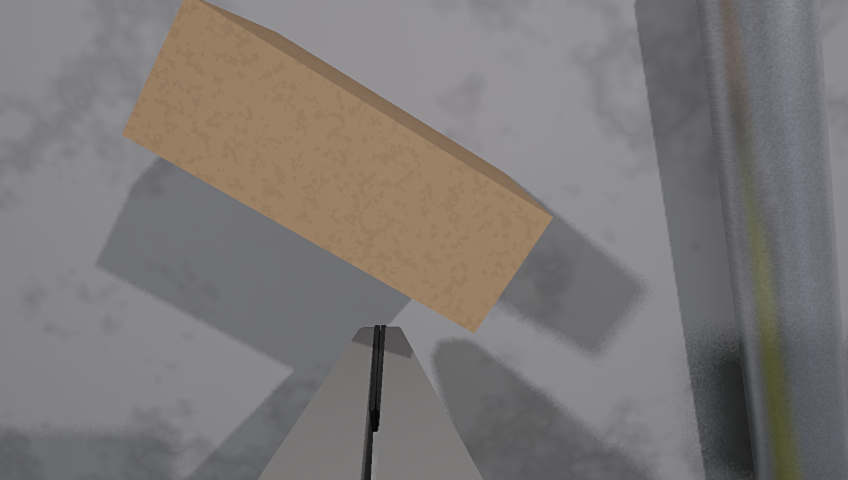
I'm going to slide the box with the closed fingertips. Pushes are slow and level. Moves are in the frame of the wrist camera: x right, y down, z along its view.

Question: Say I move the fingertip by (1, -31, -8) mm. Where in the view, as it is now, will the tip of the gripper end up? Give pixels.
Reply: (381, 189)

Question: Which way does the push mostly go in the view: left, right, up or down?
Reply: up

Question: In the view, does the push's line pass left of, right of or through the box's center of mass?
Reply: Right of it

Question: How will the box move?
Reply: It slides, and turns counterclockwise by about 20° (seen from above).

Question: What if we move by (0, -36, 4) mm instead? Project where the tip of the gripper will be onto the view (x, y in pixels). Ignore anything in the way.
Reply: (382, 169)

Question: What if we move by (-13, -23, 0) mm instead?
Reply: (322, 230)
